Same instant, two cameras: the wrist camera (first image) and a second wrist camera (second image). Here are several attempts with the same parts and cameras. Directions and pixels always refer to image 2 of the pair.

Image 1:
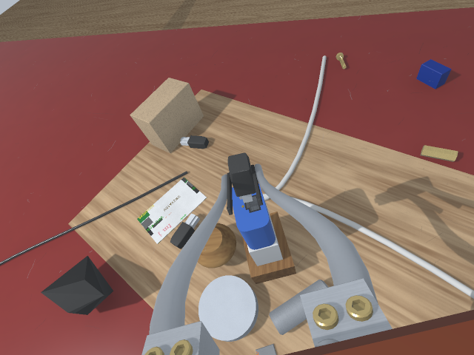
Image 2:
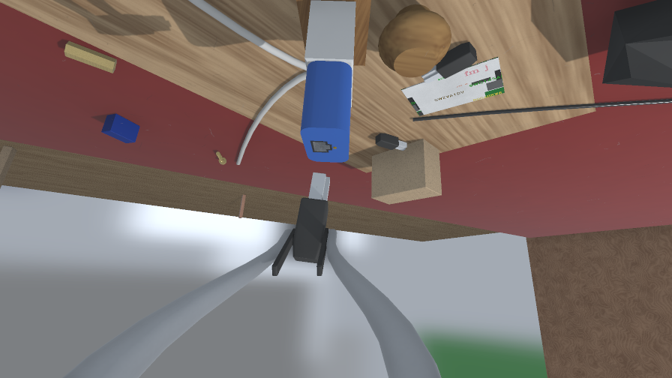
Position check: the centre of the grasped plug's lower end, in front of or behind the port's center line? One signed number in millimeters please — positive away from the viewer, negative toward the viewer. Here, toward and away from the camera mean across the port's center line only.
-3

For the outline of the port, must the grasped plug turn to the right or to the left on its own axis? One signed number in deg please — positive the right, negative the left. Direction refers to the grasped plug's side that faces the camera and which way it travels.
-2

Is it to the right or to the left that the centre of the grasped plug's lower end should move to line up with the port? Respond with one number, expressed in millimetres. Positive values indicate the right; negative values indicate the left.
-1

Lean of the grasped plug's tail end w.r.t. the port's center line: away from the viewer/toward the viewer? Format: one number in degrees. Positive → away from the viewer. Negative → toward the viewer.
-5

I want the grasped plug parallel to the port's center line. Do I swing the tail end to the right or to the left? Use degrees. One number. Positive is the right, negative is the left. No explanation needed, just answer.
5
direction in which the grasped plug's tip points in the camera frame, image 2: [0.12, -0.91, 0.40]
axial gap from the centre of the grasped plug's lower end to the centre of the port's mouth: 19 mm

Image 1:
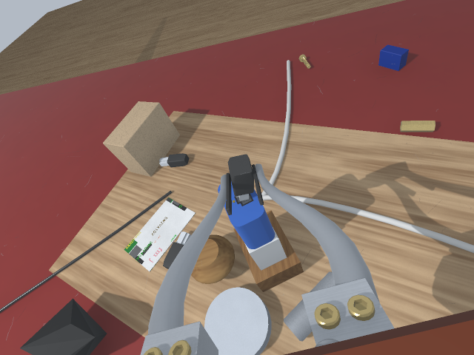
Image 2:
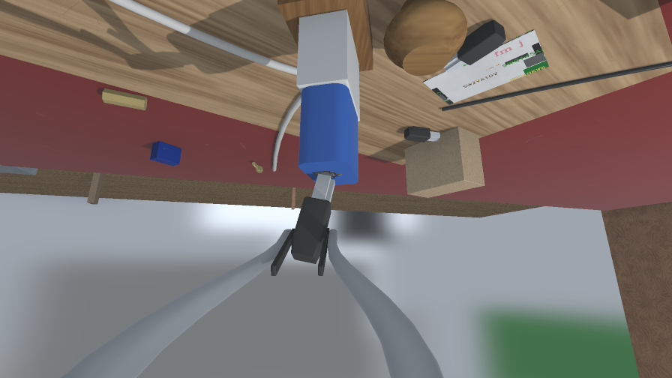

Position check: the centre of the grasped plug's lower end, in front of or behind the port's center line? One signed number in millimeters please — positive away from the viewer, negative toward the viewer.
2

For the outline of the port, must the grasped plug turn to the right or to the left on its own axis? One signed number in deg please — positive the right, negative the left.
-11

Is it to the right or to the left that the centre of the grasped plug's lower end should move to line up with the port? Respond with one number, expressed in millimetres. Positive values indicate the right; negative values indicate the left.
0

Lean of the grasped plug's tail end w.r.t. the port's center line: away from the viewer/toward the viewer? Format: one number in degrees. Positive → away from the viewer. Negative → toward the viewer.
-14

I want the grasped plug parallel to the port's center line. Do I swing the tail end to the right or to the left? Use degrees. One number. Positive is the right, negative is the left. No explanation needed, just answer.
12
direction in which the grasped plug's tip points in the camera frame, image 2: [0.19, -0.86, 0.48]
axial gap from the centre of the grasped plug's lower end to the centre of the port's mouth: 2 mm
